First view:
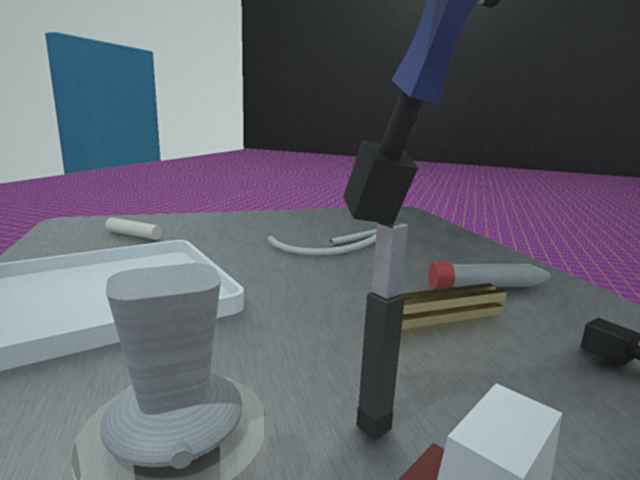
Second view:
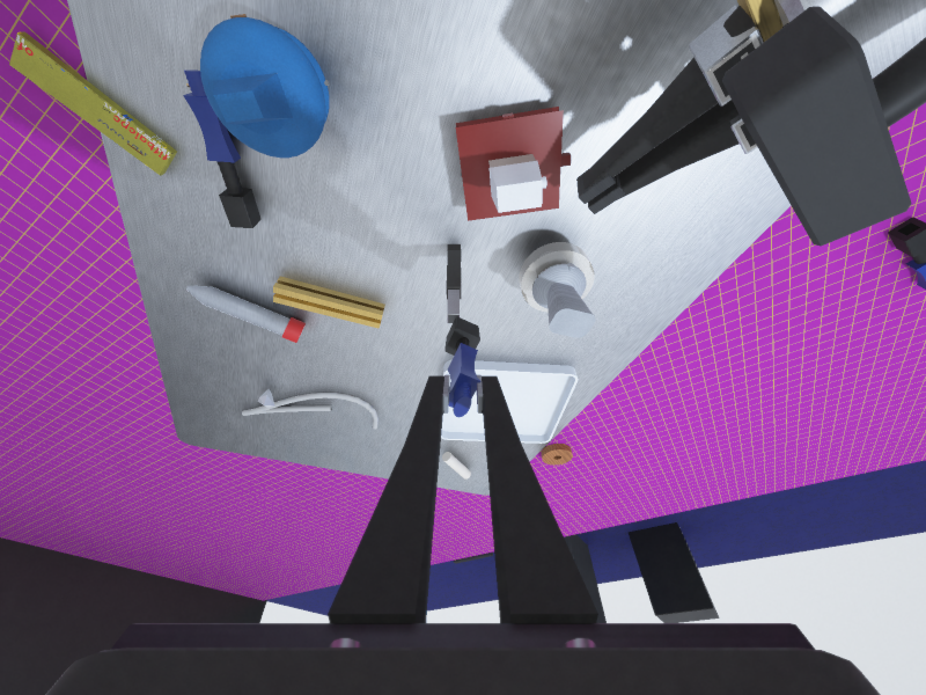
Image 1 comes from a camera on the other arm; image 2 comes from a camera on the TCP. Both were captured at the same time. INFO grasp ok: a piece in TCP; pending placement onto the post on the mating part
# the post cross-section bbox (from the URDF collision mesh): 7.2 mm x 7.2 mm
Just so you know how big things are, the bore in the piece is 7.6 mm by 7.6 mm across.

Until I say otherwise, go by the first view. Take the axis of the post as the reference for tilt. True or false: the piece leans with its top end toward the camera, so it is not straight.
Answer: True
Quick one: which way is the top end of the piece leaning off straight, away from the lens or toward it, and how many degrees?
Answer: Toward the lens, 14°
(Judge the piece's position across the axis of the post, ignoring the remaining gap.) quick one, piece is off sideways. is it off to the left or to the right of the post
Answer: to the left
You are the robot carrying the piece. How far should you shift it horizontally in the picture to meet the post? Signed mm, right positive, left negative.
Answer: +9 mm
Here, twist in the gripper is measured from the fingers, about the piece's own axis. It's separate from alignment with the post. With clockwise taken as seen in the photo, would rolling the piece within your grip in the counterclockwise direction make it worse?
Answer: No
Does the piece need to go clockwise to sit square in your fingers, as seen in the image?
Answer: No
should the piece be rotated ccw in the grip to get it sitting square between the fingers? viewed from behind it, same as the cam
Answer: yes
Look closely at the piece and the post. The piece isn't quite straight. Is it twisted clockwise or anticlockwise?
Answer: clockwise
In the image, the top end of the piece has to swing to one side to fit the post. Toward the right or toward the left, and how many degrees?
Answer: Toward the left, 16°
